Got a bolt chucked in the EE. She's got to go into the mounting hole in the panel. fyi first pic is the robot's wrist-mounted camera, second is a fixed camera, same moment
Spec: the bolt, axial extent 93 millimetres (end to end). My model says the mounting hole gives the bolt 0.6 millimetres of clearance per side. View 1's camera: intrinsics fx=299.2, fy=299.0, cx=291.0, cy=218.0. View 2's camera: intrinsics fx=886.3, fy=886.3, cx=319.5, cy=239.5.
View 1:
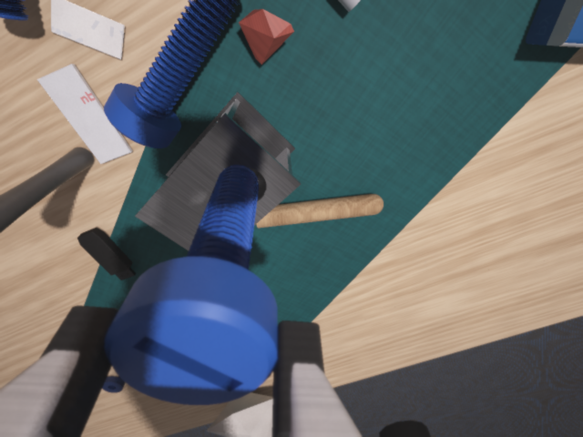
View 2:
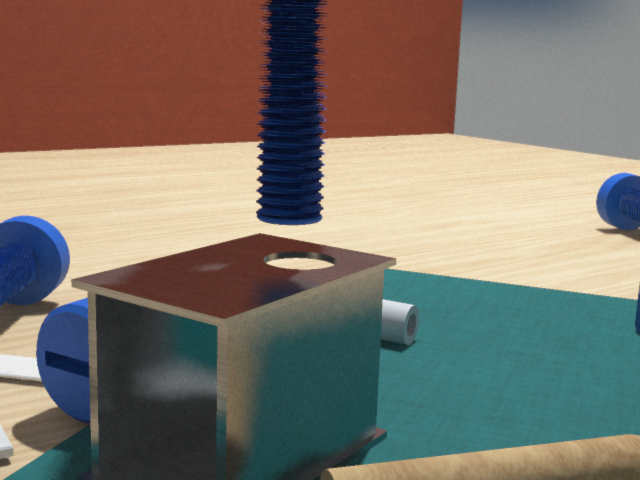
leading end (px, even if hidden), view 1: (238,183)
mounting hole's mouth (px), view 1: (246,186)
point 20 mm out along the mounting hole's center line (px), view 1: (242,205)
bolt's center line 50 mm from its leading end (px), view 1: (222,246)
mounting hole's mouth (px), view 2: (300,260)
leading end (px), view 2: (289,219)
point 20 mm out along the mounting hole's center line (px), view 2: (302,191)
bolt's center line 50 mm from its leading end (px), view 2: (293,43)
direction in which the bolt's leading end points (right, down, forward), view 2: [-0.03, 0.98, 0.22]
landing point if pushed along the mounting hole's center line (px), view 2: (288,254)
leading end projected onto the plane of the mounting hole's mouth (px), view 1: (240,174)
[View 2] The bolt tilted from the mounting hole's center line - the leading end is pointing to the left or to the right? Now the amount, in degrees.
right, 0.4 deg
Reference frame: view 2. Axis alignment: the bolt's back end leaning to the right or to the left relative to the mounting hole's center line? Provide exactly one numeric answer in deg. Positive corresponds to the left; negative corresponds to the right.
0.4
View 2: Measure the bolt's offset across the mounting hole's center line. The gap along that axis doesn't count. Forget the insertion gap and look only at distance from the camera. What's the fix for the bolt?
Move it toward the camera.
